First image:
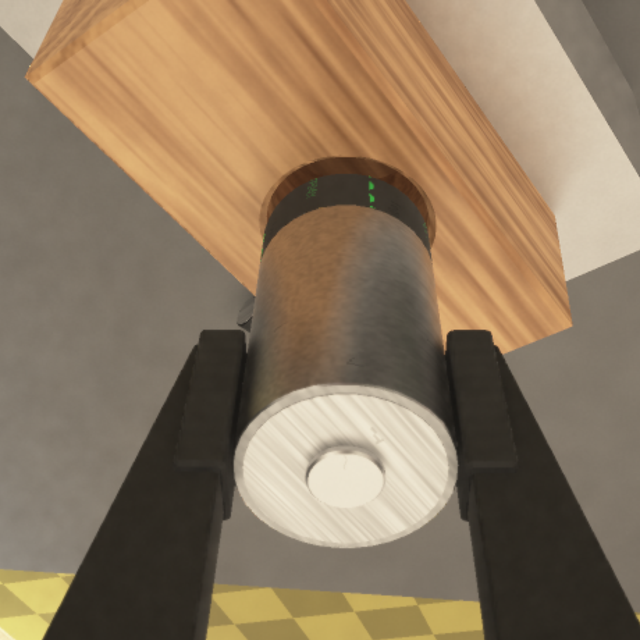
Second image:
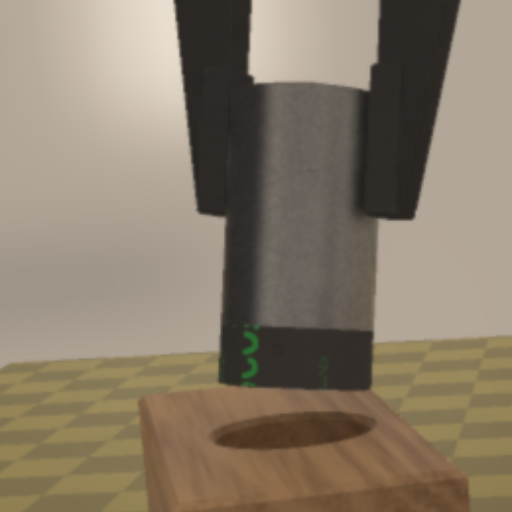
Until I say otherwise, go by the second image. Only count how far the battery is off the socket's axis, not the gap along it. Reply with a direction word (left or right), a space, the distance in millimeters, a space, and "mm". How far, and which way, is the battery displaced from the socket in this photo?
right 1 mm
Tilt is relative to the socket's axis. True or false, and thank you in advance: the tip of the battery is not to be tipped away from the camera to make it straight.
False
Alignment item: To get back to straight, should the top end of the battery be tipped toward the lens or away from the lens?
The top end should be tipped 8.6° toward the lens.
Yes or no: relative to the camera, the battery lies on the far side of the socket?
Yes
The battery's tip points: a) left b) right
a
